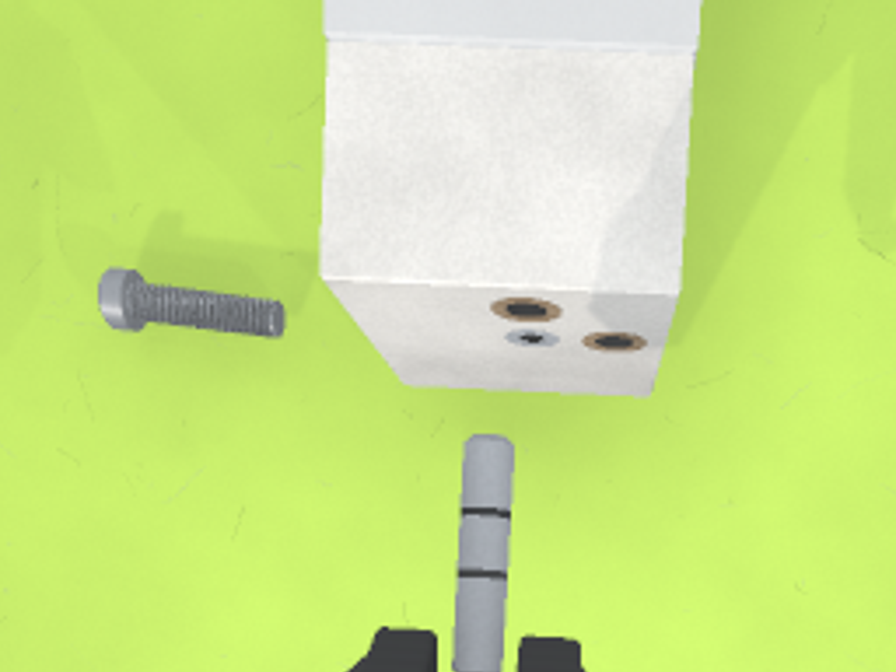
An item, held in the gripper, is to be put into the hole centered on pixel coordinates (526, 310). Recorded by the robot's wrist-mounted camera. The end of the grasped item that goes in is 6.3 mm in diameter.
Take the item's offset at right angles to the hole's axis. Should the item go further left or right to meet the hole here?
right

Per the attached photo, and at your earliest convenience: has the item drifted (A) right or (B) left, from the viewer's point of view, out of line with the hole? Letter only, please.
B

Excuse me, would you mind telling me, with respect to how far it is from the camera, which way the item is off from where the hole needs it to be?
Too near the camera
